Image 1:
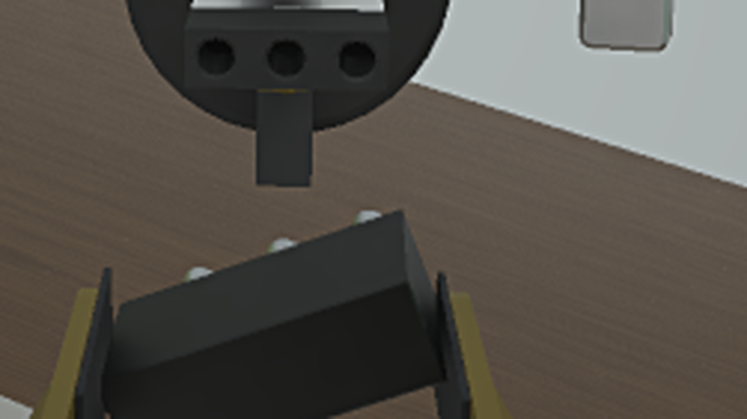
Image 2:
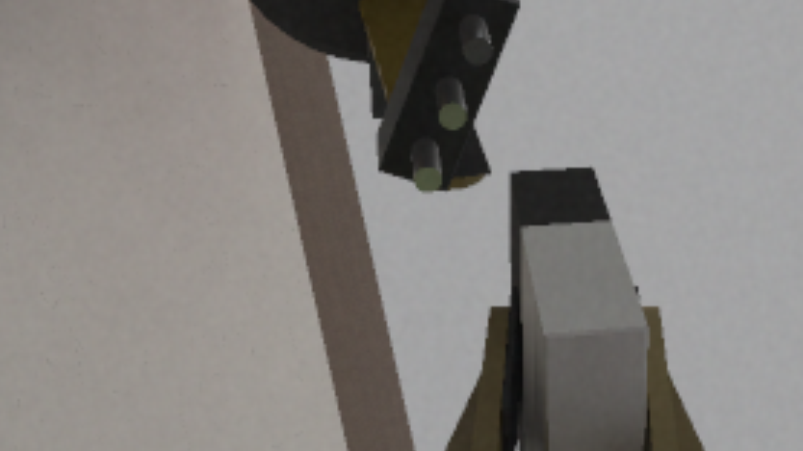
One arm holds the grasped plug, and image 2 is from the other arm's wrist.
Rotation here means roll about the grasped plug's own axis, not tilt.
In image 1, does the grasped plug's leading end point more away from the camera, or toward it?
away

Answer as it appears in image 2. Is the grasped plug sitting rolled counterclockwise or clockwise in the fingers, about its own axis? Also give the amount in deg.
clockwise, 22 degrees

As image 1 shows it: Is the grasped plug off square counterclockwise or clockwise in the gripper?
counterclockwise
